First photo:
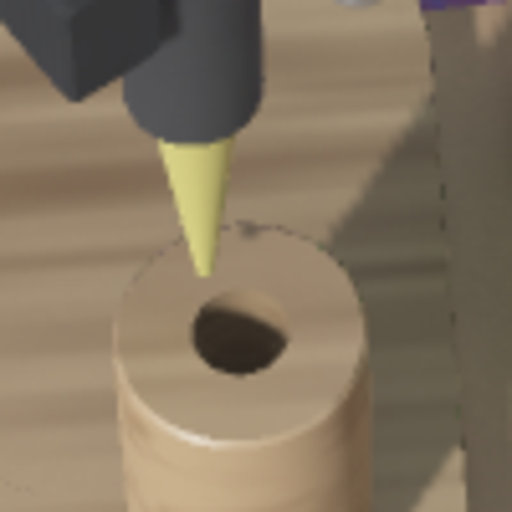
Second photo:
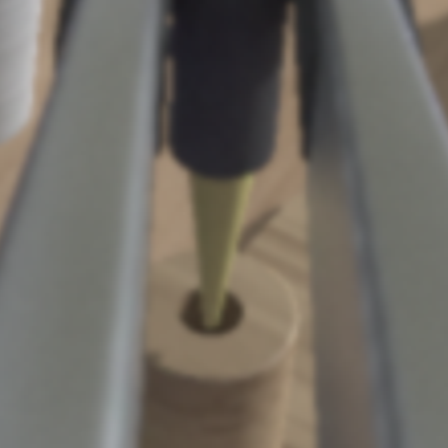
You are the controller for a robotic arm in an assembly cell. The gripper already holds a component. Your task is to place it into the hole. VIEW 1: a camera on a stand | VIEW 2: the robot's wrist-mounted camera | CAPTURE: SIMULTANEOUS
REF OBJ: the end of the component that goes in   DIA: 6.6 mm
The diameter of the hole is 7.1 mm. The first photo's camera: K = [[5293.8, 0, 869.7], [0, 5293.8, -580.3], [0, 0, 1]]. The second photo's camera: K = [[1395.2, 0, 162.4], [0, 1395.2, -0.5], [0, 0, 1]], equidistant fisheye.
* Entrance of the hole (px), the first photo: (240, 332)
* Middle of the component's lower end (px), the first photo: (205, 268)
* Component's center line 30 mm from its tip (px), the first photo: (191, 43)
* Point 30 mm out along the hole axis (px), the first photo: (228, 111)
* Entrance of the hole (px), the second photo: (210, 310)
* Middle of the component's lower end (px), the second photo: (210, 323)
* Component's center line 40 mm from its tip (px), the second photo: (230, 3)
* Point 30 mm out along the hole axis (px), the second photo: (224, 92)
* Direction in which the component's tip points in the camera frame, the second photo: [-0.02, 0.80, 0.60]
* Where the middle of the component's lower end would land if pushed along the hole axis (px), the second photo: (209, 342)
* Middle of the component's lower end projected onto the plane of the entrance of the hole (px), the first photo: (207, 290)

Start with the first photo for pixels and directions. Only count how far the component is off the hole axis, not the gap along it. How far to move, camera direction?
4 mm toward the camera.

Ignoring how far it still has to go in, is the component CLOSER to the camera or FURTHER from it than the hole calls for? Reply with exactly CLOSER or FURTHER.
FURTHER

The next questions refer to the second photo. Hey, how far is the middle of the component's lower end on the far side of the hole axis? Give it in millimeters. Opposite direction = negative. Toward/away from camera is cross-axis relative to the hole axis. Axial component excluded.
-4
